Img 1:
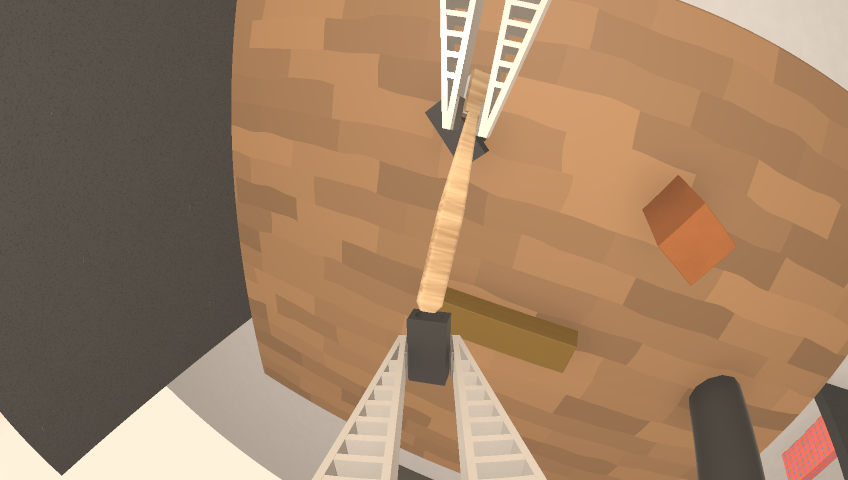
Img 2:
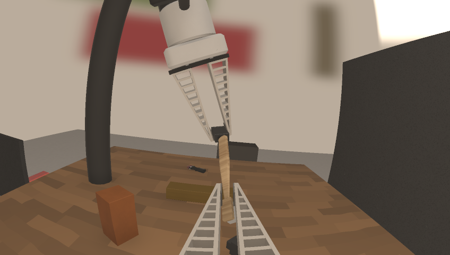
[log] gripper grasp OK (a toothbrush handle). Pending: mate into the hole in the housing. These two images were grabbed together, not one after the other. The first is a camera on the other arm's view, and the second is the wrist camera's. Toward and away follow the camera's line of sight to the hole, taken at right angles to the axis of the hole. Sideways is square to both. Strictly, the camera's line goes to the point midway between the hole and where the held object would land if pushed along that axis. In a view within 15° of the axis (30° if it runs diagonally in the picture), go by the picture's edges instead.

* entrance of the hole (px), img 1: (429, 315)
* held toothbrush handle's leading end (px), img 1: (427, 311)
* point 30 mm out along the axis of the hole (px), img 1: (429, 261)
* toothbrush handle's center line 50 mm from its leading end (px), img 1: (450, 215)
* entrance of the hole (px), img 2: (222, 138)
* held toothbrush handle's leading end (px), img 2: (222, 136)
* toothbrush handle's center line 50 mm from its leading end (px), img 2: (224, 161)
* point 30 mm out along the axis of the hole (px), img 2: (226, 145)
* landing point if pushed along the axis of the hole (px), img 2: (222, 135)
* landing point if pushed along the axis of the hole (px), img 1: (427, 318)

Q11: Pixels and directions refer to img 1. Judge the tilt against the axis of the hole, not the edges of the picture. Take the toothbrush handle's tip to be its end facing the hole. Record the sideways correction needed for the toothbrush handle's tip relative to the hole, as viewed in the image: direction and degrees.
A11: Right, 13°

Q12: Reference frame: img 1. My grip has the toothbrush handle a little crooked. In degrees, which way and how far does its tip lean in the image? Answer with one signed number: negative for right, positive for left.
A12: 13°

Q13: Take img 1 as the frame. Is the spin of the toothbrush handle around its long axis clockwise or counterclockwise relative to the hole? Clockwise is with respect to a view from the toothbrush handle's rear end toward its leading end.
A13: counterclockwise

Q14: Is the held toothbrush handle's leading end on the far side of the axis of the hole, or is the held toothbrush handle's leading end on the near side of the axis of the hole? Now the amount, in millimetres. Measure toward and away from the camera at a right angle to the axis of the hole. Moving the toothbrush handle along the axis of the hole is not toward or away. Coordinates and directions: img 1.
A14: near side, 3.0 mm

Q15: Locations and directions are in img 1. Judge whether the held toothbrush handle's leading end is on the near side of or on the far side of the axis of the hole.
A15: near side

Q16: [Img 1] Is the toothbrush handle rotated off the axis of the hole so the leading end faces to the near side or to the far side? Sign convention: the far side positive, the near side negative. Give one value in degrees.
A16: -16

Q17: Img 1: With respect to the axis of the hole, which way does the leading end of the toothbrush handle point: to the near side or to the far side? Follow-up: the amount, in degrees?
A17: near side, 16°

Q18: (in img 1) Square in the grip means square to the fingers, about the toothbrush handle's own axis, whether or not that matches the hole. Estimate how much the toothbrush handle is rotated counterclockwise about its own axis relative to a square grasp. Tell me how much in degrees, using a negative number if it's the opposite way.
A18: 30

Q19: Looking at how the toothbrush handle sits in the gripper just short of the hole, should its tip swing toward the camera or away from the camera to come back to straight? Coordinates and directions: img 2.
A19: Its tip should swing 12° away from the camera.

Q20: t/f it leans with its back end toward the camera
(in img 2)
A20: false
